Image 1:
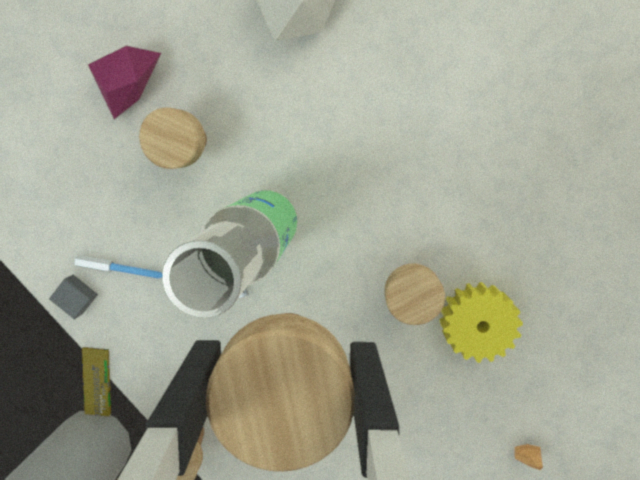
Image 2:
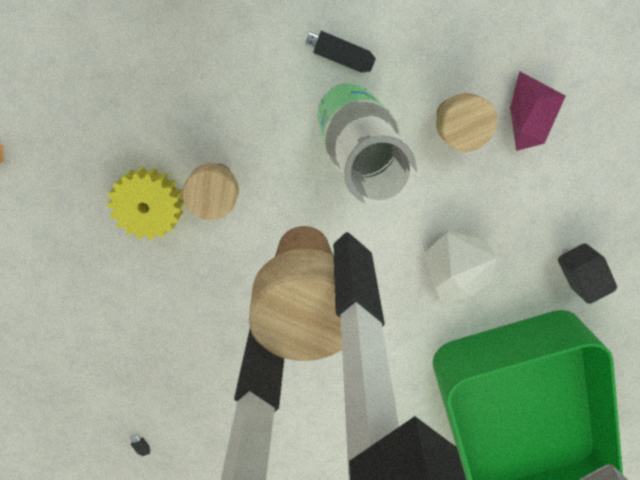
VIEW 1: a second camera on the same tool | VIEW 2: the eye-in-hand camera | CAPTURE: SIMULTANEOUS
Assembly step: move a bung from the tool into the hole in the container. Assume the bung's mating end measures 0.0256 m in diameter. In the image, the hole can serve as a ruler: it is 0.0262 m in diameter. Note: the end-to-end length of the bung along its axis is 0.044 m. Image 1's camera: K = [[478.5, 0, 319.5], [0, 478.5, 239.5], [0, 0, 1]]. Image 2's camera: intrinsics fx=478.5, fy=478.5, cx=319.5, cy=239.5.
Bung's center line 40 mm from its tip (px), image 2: (305, 314)
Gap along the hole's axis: 32 mm
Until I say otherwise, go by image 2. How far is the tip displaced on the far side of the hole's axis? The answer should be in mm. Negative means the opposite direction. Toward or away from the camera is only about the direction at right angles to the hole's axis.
11
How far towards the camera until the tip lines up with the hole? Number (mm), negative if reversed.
11
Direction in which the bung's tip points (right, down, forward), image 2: [-0.04, -0.52, 0.85]
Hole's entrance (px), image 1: (201, 280)
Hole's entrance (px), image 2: (380, 172)
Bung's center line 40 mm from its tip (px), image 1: (281, 397)
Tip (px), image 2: (303, 248)
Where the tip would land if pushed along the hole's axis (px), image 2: (302, 217)
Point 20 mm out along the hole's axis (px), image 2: (388, 186)
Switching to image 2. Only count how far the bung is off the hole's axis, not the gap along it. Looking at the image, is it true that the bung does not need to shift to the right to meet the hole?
No
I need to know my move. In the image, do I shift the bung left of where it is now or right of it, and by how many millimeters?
Right of it, 39 mm
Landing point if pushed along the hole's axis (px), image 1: (299, 309)
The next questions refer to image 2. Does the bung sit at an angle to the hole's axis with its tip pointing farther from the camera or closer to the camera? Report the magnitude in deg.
Closer, 7°
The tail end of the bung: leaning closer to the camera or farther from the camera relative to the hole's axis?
Farther
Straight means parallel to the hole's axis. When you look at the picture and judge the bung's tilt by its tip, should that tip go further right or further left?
The tip should go further left.
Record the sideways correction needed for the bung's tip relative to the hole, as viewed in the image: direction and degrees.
Left, 2°
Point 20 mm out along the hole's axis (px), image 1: (183, 295)
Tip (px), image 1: (288, 342)
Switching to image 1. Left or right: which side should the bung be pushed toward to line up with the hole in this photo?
left
